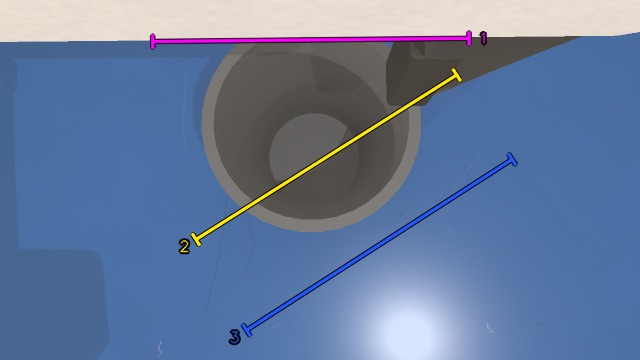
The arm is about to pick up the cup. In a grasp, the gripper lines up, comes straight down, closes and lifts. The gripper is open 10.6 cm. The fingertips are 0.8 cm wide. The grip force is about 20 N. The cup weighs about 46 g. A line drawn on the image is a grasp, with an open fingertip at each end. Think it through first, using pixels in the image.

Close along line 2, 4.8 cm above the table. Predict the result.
Open fingertips: (195, 239) and (456, 74)
Way in: clear.
The fingers overlap it by 3.4 cm from their tips.
Width at the pads: 6.1 cm
Once gripped, the pads press on it about 10° from head-on.
Weight: about 46 g
Center of mass: (313, 144), 0.7 cm horizontally from the middle of where it's gripped
The pads can hold that.
Answer: It's held firmly, and lifts cleanly.
